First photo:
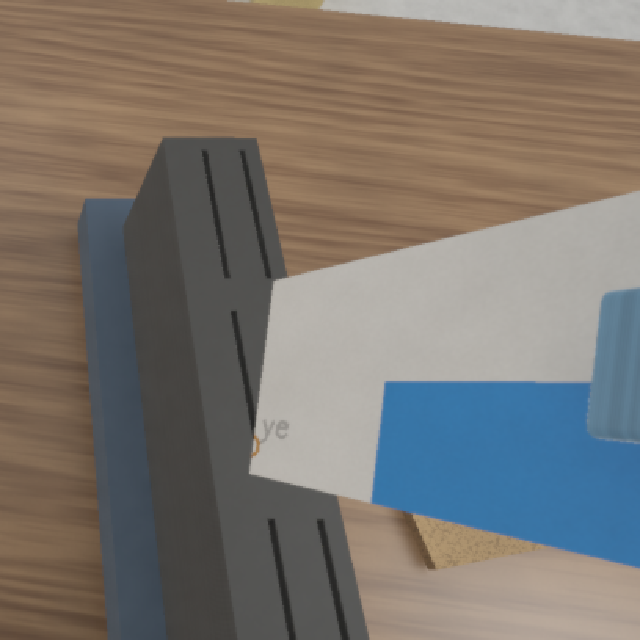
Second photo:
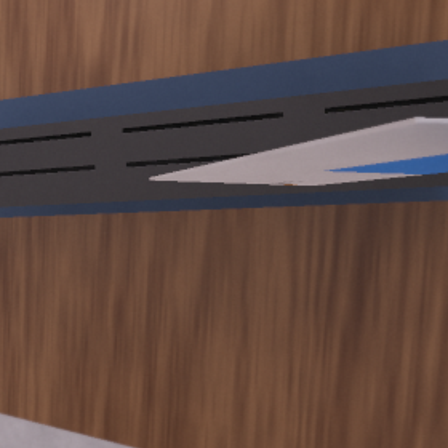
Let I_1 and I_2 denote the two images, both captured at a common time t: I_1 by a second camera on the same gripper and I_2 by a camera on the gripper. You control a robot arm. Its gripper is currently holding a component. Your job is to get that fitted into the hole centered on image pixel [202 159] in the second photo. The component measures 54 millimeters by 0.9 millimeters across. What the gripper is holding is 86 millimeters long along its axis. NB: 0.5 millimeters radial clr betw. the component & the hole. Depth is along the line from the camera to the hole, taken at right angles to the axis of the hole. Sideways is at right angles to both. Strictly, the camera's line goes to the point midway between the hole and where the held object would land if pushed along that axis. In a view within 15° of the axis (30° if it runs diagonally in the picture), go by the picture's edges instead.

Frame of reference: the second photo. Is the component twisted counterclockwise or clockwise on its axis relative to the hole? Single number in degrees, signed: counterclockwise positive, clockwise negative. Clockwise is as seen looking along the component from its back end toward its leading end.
-6
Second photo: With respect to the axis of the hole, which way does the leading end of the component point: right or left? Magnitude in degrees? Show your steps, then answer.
Leading end at (229, 181)
50 mm back along its center line: (369, 161)
If it were straight, that would be at (296, 212)
The difference has a component of 80.3 px right
At about 5.47 px/mm, that's 80.3 / 5.47 = 14.7 mm
Its back end leans asin(14.7 / 50) = 17° that way, so its leading end points left
Answer: Left, 17°
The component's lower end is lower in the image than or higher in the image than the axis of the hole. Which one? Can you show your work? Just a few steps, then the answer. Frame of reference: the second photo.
Leading end at (229, 181), hole at (202, 159)
Gap along the axis ≈ 19.7 mm
Pushed straight in, it lands at (213, 174)
Its miss has a component of 14.7 px toward the bottom of the picture
Scale that way ≈ 2.56 px/mm
Offset = 14.7 / 2.56 = 5.7 mm
Answer: Lower
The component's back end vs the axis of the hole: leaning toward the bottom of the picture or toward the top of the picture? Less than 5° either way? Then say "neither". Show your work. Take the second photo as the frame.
Leading end at (229, 181)
50 mm back along its center line: (369, 161)
If it were straight, that would be at (296, 212)
The difference has a component of 51.8 px toward the top of the picture
At about 4.34 px/mm, that's 51.8 / 4.34 = 11.9 mm
Its back end leans asin(11.9 / 50) = 14° that way, so its leading end points toward the bottom of the picture
Answer: Up
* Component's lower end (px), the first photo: (262, 376)
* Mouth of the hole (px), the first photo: (247, 388)
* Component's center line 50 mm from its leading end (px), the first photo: (466, 374)
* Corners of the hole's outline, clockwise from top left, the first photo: (230, 311), (236, 311), (266, 474), (259, 474)
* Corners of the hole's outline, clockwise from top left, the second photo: (127, 162), (286, 150), (286, 155), (127, 167)
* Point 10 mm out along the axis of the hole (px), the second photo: (209, 161)
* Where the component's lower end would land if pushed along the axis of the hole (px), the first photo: (229, 397)
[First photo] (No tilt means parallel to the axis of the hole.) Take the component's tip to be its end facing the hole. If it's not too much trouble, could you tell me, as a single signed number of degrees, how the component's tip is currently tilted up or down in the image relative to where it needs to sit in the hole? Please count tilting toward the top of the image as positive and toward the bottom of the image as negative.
+22°
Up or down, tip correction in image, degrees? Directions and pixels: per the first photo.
Down 22°
